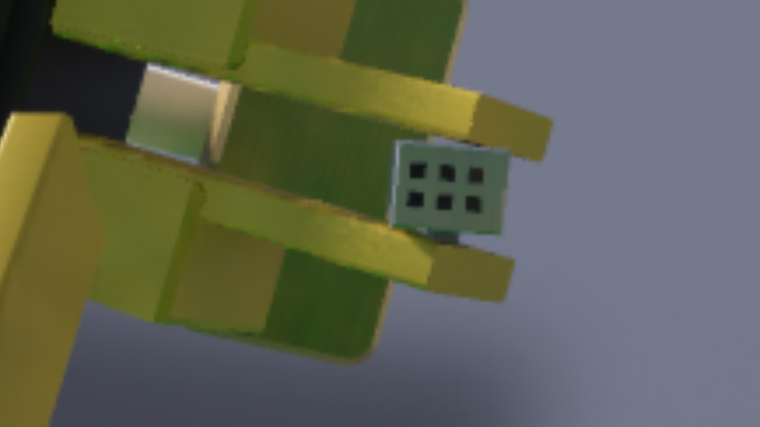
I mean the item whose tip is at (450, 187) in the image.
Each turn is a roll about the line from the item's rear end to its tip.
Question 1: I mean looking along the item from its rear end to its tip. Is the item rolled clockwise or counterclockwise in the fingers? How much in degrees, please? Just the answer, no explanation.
10° clockwise
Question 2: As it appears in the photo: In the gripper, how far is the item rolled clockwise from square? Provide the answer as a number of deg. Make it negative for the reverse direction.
-10
